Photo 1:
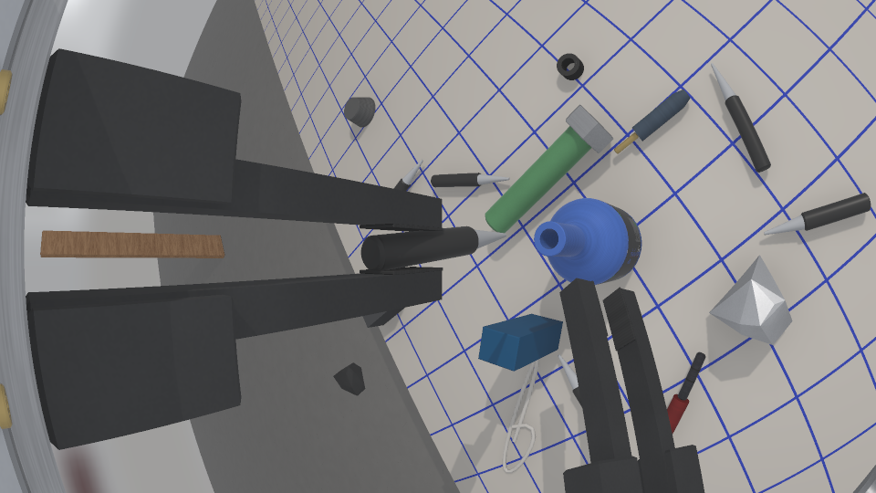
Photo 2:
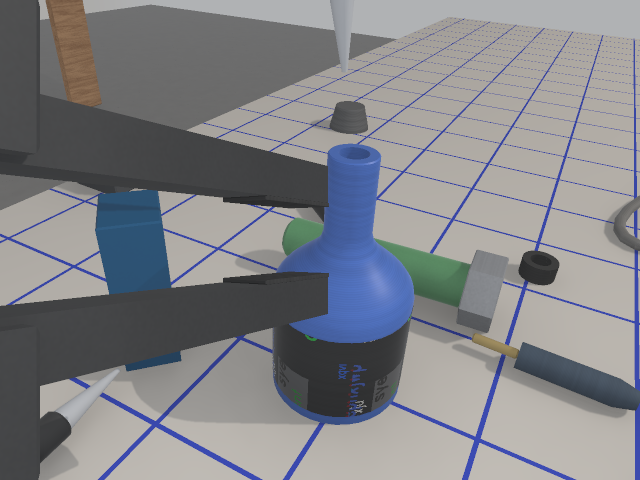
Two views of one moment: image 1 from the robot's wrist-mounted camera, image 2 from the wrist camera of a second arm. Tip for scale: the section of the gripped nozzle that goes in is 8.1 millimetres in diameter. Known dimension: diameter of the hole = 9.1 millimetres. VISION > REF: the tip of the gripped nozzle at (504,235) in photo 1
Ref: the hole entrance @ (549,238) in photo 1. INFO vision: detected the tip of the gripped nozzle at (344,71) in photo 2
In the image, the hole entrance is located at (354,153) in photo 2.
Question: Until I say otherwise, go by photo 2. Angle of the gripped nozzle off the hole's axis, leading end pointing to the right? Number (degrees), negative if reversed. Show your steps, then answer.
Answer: Leading end at (344,71)
10 mm back along its center line: (343,34)
If it were straight, that would be at (347,33)
The difference has a component of 3.7 px to the left
At about 3.68 px/mm, that's 3.7 / 3.68 = 1.0 mm
Its tail end leans asin(1.0 / 10) = 6° that way, so its leading end points to the right
Answer: 6
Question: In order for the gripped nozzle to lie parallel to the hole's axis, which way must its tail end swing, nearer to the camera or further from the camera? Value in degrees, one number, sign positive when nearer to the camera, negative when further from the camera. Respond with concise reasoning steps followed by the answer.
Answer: If it were straight, the gripped nozzle would be seen about 76° from end-on
It's seen about 74° from end-on
Its tail end leans 76 - 74 = 2° nearer to the camera, so its leading end points further from the camera
Answer: -2
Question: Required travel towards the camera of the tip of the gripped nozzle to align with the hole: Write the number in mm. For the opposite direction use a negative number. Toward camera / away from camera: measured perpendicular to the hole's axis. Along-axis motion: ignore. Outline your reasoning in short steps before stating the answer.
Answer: Photo 2: leading end at (344,71), hole at (354,153)
Photo 1: leading end at (504,235), hole at (549,238)
Let g be the gap along the axis, d the offset away from photo 2's camera, and s the offset to the right in photo 2
s ≈ -4.6 mm
In photo 2 it looks 22.5 mm out along the axis: 0.93 g + 0.38 d + 0.01 s = 22.5
In photo 1 it looks 18.2 mm out along the axis: 0.41 g + 0.82 d - 0.39 s = 18.2
Solving: g = 20.2 mm, d = 9.9 mm
Answer: 9.9
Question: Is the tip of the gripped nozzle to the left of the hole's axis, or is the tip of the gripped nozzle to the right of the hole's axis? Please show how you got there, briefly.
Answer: Leading end at (344,71), hole at (354,153)
Gap along the axis ≈ 20.3 mm
Pushed straight in, it lands at (339,139)
Its miss has a component of 15.5 px to the left
Scale that way ≈ 3.39 px/mm
Offset = 15.5 / 3.39 = 4.6 mm
Answer: left
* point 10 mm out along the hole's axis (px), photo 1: (539,238)
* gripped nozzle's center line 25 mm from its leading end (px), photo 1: (468,240)
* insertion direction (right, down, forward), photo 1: [0.65, 0.01, 0.76]
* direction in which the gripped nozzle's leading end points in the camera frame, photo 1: [0.65, -0.10, 0.75]
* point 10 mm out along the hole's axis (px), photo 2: (357,119)
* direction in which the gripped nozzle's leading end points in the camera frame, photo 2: [0.06, 0.82, 0.56]
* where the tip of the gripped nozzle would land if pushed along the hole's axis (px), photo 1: (527,236)
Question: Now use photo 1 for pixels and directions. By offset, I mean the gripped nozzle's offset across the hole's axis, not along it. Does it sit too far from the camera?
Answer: Yes.
